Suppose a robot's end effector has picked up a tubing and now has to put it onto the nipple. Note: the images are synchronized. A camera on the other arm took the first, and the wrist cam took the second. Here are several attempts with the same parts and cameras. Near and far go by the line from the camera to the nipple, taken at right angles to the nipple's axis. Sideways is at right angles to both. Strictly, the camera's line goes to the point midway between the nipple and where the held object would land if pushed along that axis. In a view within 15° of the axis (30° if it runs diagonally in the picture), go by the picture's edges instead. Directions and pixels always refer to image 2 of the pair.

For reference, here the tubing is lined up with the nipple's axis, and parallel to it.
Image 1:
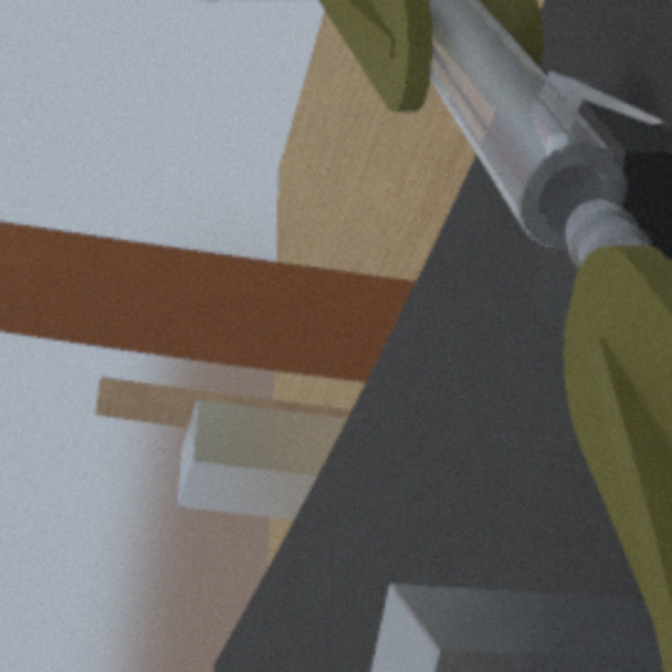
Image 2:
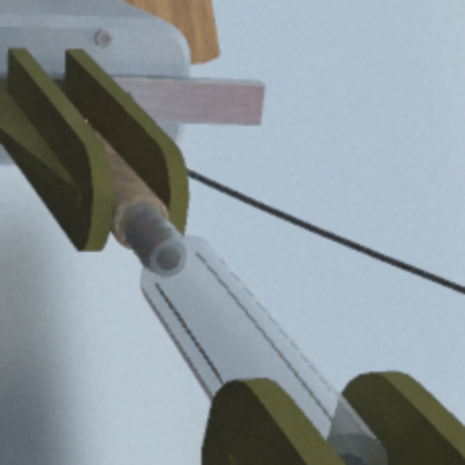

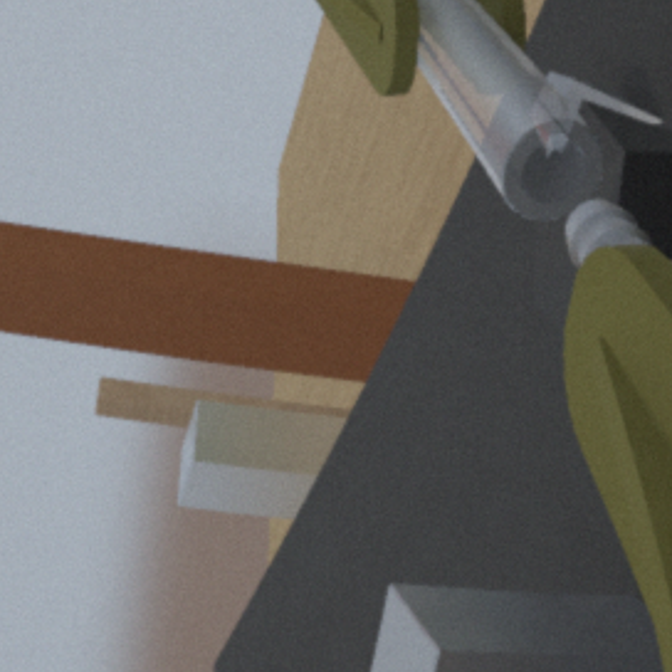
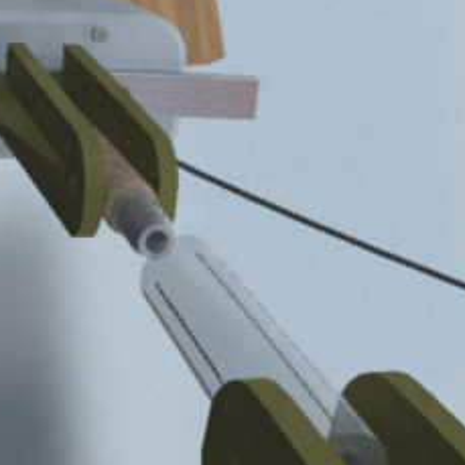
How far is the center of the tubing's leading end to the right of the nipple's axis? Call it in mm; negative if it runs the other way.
0.0

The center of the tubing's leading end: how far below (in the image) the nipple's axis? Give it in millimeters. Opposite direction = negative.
+0.1
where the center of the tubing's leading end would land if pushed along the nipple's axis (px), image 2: (156, 242)

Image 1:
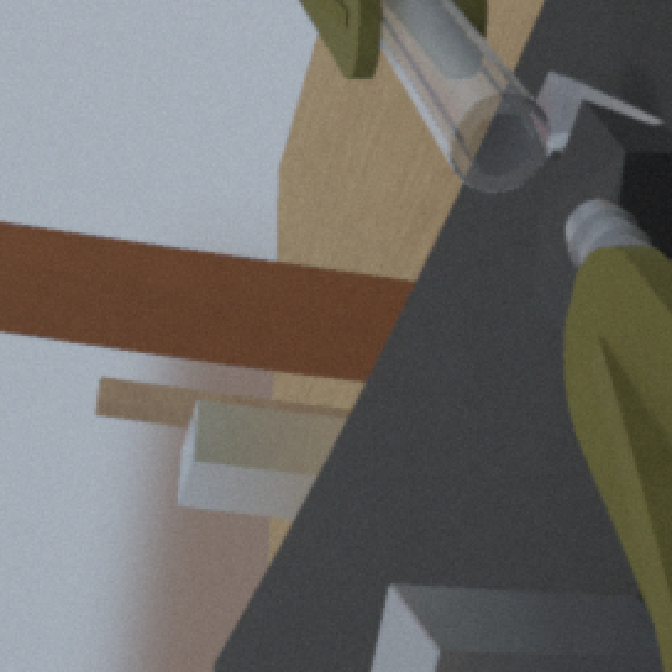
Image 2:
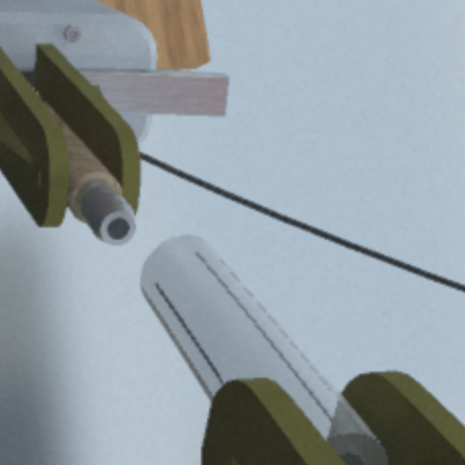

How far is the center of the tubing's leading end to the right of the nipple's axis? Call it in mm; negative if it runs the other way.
+4.6

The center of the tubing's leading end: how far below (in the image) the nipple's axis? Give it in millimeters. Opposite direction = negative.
-0.2
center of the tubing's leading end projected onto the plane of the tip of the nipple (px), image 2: (143, 228)
